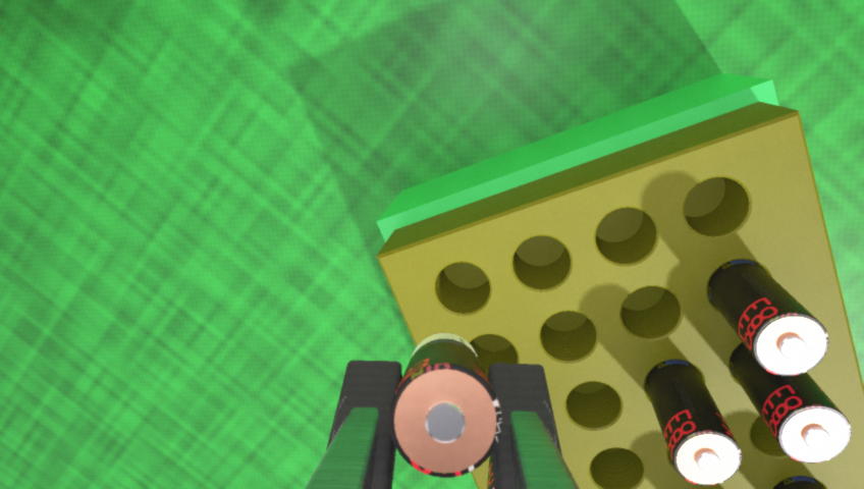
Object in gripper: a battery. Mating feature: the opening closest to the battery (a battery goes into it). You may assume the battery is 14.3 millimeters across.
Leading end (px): (444, 367)
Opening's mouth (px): (462, 288)
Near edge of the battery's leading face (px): (452, 333)
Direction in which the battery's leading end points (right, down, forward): [0.02, 0.07, 1.00]
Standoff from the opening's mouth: 39.4 mm
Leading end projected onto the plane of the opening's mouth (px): (462, 294)
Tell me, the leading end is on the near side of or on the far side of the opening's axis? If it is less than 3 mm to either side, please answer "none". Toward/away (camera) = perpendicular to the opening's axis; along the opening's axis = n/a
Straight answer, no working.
none
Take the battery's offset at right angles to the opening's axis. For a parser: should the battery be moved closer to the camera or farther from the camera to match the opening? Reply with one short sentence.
It should be moved closer to the camera.
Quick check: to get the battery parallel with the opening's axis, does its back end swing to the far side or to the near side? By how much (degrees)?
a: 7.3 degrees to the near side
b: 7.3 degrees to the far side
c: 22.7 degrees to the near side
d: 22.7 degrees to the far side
d
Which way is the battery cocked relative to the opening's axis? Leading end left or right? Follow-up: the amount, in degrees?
Left, 1.9 degrees
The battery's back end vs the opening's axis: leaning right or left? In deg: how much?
Right, 1.9 degrees
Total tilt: 22.7 degrees
